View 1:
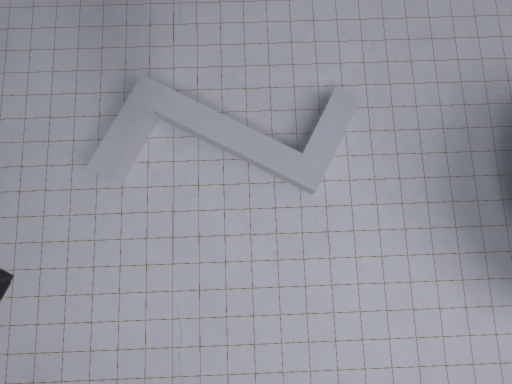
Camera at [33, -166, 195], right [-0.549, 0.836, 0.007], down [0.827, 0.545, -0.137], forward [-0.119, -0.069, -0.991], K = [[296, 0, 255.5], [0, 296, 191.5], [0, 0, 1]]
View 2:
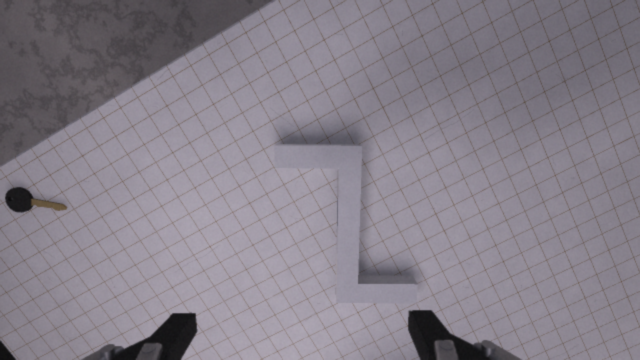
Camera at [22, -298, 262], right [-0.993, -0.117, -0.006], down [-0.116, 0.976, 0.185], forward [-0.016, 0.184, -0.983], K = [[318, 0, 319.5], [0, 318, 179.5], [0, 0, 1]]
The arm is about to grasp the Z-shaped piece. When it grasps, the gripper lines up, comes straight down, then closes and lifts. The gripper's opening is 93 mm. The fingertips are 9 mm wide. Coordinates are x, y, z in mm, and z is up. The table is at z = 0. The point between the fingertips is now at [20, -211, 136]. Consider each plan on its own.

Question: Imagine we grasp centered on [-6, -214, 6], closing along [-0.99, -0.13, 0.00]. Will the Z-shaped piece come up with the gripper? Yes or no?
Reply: Yes

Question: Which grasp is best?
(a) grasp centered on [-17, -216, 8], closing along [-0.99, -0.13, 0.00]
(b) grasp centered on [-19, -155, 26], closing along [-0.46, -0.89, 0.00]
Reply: (a)

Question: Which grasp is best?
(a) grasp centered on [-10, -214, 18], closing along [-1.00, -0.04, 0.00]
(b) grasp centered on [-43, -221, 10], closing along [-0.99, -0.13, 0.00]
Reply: (b)

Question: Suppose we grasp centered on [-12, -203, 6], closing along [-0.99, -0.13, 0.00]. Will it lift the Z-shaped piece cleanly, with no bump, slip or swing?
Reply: Yes.

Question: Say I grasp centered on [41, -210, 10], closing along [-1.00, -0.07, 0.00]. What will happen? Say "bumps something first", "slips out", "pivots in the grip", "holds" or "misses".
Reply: bumps something first

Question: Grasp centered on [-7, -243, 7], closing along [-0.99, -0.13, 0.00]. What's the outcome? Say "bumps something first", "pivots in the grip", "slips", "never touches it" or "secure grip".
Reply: secure grip

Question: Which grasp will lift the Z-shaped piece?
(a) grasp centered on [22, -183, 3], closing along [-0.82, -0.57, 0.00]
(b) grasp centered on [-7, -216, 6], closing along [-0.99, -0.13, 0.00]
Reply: (b)
